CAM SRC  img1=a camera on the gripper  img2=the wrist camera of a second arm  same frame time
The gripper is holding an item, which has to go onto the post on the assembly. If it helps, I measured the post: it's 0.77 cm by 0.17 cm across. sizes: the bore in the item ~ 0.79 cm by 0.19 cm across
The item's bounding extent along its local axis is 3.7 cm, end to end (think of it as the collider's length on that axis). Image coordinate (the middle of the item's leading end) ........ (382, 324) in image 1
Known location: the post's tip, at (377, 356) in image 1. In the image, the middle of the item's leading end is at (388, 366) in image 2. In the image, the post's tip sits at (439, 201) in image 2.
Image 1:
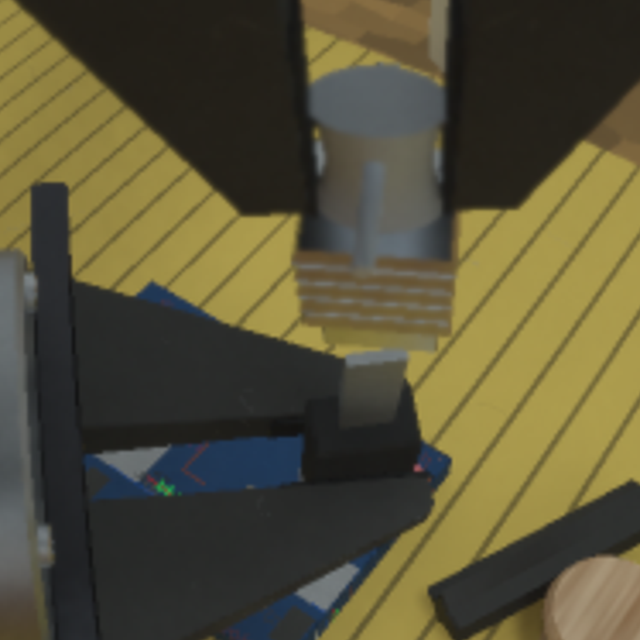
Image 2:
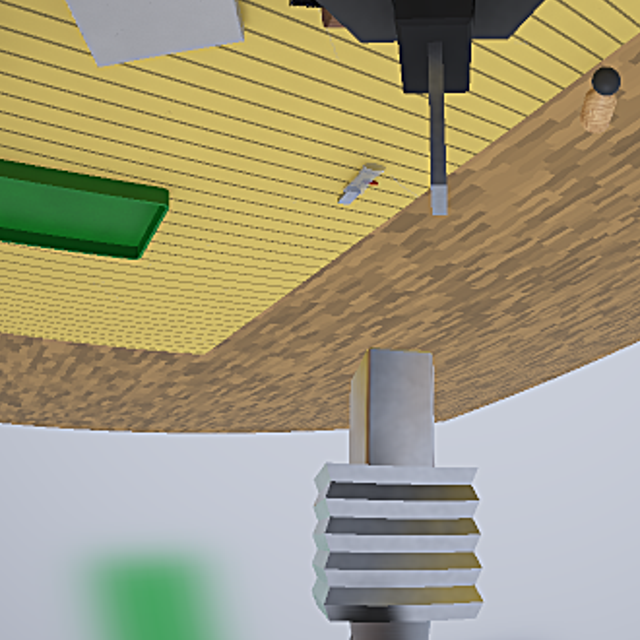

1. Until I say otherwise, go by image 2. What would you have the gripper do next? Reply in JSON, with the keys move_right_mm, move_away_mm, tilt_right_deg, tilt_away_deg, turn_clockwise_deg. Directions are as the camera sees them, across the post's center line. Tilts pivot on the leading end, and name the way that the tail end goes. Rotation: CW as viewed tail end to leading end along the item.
{"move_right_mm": 5.3, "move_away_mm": 1.8, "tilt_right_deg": 0, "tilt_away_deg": 6, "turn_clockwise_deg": -16}

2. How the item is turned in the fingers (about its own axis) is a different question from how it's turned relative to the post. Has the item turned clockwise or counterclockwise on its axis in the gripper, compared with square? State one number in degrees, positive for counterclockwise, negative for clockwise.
-6.6
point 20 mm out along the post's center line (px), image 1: (394, 270)
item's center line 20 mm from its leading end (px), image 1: (380, 220)
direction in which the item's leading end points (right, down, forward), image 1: [0.01, 0.37, 0.93]
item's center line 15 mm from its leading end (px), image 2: (388, 523)
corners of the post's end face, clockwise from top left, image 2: (430, 185), (446, 185), (447, 215), (432, 215)
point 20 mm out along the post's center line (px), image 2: (444, 386)
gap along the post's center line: 18.2 mm
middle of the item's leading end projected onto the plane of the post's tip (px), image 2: (389, 194)
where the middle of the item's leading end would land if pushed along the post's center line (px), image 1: (368, 397)
